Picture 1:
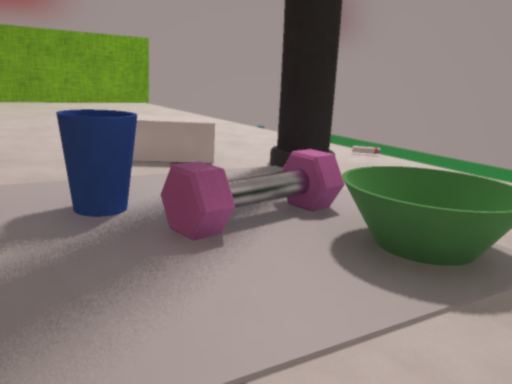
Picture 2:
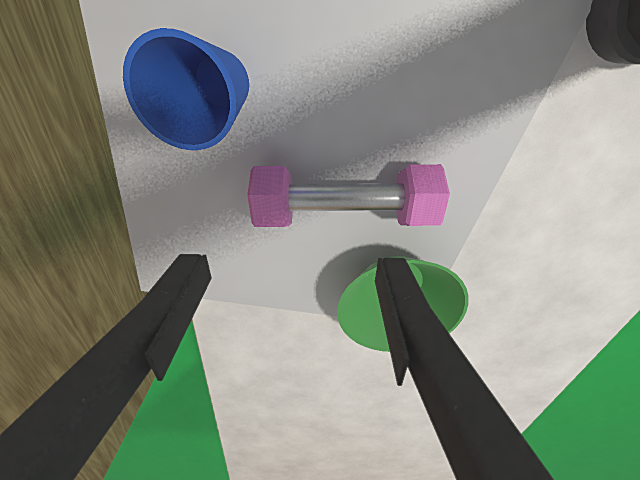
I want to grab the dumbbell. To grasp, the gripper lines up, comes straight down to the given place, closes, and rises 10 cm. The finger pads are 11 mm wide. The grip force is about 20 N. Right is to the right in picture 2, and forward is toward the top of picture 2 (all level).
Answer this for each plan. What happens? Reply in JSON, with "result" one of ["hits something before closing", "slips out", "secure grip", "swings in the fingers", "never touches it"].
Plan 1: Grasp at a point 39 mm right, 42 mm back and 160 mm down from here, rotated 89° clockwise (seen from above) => {"result": "secure grip"}
